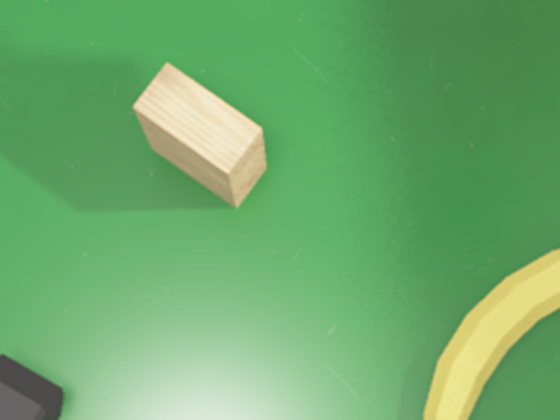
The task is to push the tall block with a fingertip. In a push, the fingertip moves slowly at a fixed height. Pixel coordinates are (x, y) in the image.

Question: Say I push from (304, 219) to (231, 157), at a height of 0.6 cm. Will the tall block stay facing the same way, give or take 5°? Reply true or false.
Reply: false
